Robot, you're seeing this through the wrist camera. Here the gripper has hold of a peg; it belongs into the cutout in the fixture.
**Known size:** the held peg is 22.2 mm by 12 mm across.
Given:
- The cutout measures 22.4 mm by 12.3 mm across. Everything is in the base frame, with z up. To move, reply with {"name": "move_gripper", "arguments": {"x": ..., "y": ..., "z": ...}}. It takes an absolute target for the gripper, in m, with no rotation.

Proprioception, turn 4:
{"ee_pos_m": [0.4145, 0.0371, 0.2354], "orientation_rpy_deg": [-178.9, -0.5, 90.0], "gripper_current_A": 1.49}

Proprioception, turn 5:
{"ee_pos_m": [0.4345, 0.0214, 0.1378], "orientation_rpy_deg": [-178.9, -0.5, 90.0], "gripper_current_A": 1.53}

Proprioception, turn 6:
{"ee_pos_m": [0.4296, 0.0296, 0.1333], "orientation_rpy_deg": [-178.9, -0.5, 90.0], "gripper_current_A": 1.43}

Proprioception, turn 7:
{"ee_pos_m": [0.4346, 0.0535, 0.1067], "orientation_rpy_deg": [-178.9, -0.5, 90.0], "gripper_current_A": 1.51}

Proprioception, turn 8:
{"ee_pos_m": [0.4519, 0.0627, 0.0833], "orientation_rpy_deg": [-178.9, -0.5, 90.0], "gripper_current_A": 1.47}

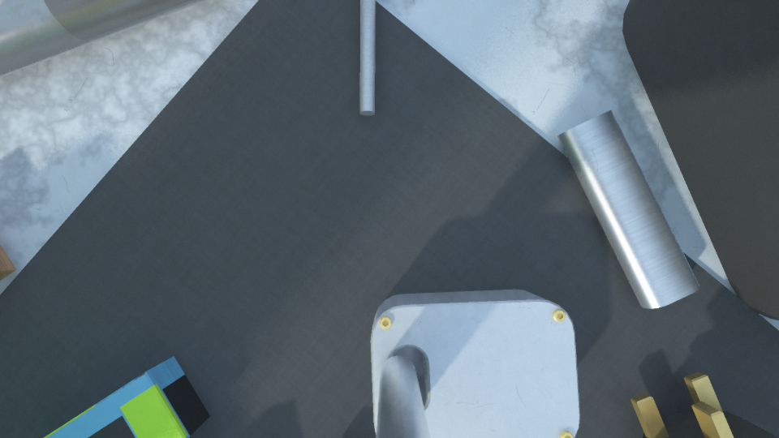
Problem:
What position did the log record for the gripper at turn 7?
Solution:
[0.4346, 0.0535, 0.1067]
